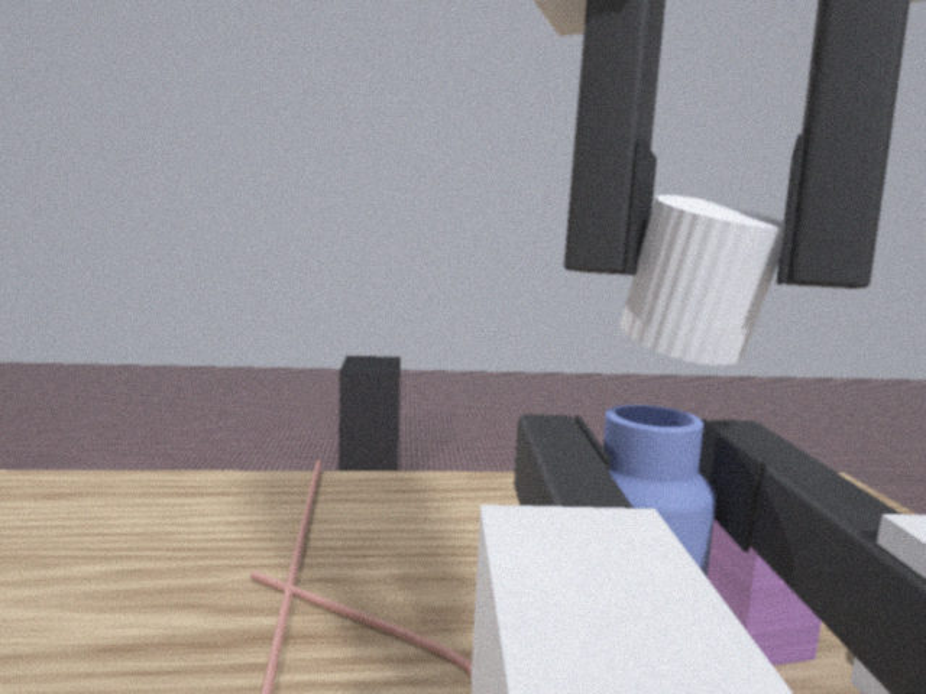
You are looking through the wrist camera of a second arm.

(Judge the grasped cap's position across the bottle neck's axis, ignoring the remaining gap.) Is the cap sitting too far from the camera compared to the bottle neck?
Yes
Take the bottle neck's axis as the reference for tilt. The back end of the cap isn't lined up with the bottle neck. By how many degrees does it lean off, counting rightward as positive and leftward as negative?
+11°
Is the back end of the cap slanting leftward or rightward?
It slants rightward.
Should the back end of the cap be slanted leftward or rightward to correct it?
It should be slanted leftward.
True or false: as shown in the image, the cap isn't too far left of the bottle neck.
True
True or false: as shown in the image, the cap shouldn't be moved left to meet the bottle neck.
False
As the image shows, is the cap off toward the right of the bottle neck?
Yes
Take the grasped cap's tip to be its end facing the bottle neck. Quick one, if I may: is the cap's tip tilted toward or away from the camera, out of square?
Away
